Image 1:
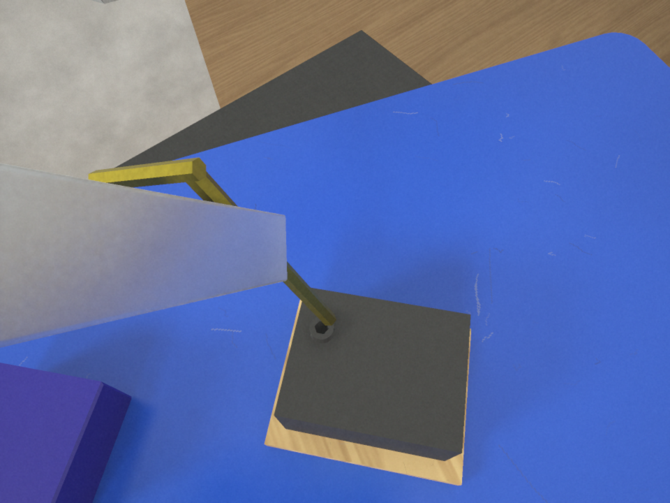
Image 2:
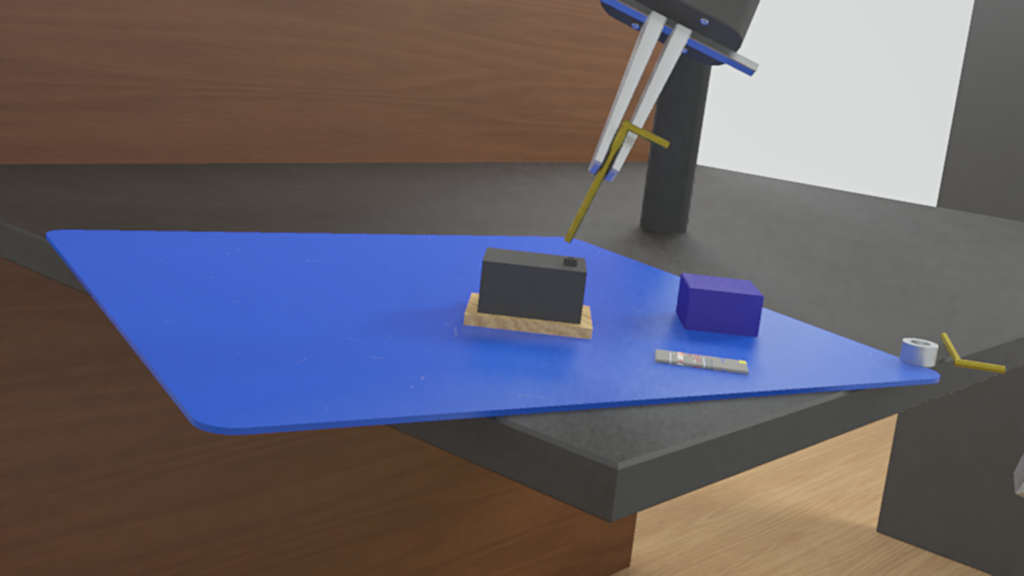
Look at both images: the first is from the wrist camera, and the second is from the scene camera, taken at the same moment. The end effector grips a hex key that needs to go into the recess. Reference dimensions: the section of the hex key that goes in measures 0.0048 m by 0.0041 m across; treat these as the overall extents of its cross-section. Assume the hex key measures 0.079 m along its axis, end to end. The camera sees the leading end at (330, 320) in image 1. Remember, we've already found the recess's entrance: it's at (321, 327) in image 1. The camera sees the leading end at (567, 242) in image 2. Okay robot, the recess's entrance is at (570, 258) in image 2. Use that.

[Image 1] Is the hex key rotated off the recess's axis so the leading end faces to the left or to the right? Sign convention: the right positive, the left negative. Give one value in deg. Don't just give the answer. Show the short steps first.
Leading end at (330, 320)
50 mm back along its center line: (255, 239)
If it were straight, that would be at (321, 246)
The difference has a component of 66.3 px to the left
At about 4.16 px/mm, that's 66.3 / 4.16 = 15.9 mm
Its upper end leans asin(15.9 / 50) = 19° that way, so its leading end points to the right
Answer: 19
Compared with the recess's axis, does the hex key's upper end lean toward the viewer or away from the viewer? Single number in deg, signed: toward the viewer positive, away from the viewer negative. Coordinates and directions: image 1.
-7
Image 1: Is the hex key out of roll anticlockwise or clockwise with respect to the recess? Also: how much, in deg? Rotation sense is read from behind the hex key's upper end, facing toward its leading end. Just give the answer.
0°
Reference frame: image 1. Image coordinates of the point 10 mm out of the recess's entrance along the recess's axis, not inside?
(319, 317)
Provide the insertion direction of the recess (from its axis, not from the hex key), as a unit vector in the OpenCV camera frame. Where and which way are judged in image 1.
[0.02, 0.48, 0.88]
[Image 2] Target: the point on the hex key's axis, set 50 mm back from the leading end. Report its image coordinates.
(605, 166)
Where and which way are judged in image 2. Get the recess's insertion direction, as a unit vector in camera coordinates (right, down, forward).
[-0.11, 0.97, 0.21]
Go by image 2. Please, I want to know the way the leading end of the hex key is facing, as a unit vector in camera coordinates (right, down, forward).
[-0.44, 0.87, 0.21]
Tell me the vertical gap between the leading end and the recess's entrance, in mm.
9.2 mm
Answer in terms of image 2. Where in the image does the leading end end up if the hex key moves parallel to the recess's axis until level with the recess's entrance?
(565, 257)
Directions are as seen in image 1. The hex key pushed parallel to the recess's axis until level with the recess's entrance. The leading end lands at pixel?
(331, 329)
